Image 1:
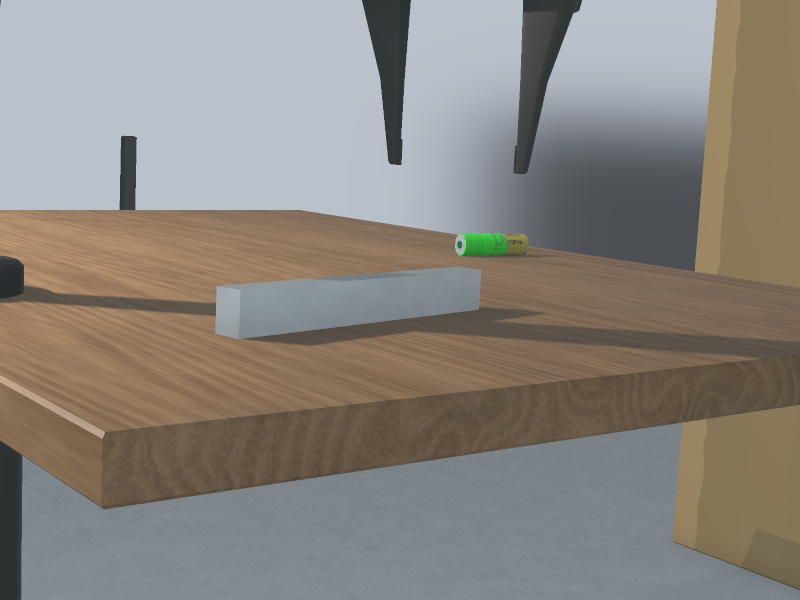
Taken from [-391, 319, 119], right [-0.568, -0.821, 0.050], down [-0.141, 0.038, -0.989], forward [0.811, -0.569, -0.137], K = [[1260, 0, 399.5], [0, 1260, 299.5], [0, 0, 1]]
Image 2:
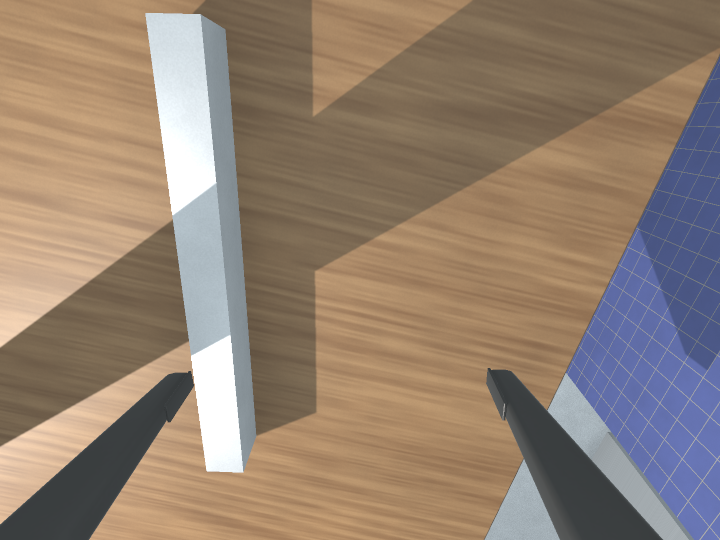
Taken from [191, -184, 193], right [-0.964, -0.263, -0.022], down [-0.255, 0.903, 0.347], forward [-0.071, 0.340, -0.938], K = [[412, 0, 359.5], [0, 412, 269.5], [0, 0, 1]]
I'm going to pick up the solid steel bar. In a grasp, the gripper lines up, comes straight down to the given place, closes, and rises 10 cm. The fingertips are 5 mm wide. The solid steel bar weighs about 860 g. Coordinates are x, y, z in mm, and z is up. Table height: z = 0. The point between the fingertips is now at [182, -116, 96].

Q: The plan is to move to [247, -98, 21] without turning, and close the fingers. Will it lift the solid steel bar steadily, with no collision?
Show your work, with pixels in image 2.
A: Open fingertips: [111, 279] and [290, 276]
Their height above the table: 21 mm
Way in: clear.
The fingers overlap it by 6 mm from their tips.
Width at the pads: 20 mm
Once gripped, the pads press on it head-on.
Weight: about 860 g
Center of mass: [214, 277], 3 mm horizontally from the middle of where it's gripped
The pads can hold that.
Answer: Yes.

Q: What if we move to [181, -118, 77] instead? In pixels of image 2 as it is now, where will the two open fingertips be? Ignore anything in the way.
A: [220, 339] and [475, 336]

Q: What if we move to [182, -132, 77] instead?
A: [223, 302] and [489, 298]
